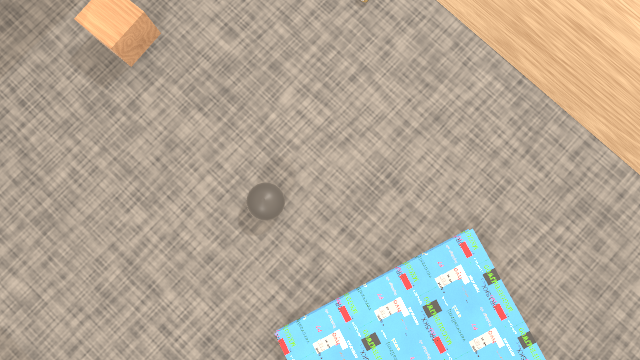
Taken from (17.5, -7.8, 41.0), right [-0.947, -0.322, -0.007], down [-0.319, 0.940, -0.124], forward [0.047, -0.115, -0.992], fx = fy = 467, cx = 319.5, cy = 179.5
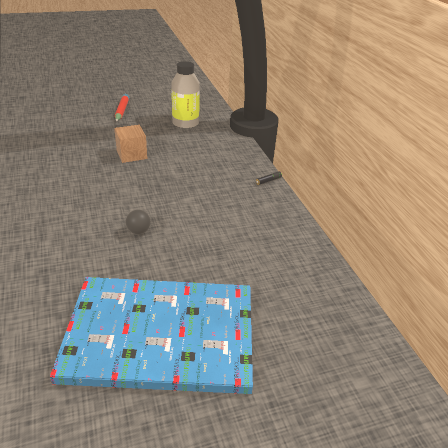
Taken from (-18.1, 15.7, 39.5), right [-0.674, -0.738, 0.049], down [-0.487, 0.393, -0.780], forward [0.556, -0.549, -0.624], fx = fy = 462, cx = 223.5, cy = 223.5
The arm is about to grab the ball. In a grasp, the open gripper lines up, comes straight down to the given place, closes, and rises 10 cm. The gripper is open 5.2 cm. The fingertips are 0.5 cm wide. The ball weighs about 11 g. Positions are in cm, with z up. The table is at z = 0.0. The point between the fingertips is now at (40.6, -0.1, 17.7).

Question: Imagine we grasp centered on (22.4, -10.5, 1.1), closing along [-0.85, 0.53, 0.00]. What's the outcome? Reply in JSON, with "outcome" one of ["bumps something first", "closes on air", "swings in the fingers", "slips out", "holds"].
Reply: {"outcome": "slips out"}

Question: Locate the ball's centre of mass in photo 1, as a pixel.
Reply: (265, 201)
